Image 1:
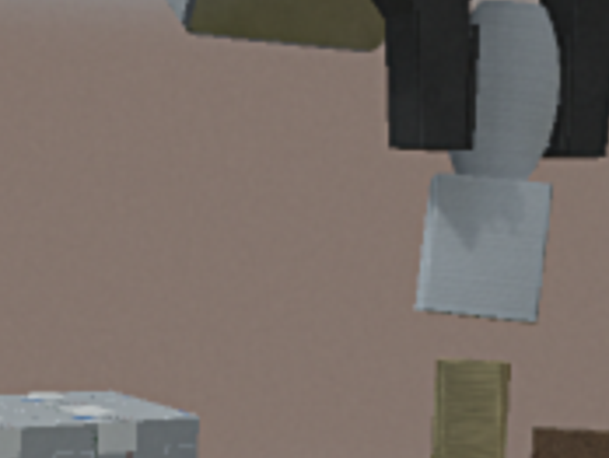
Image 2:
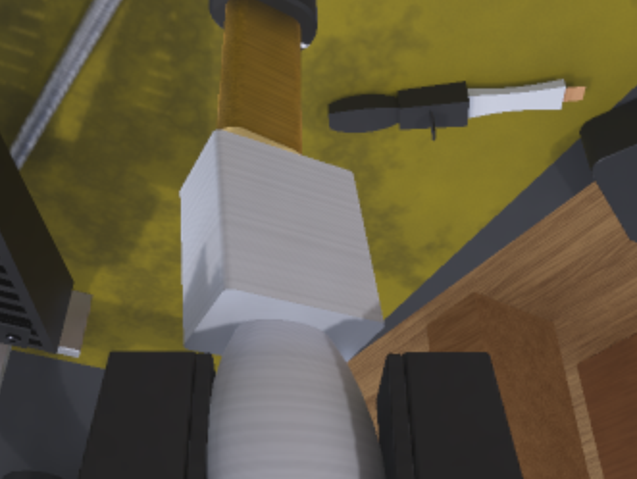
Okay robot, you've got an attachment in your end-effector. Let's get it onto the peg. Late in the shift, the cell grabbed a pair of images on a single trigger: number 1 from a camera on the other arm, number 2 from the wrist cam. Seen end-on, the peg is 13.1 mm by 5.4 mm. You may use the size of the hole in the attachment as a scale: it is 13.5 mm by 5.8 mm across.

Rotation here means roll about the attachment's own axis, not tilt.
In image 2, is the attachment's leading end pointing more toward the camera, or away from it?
away

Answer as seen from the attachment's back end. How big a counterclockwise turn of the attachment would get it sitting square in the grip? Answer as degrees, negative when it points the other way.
28

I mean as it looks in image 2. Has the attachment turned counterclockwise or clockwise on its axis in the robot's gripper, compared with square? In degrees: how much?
clockwise, 28°

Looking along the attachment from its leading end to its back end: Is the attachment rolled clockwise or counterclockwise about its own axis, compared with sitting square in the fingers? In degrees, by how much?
counterclockwise, 28°
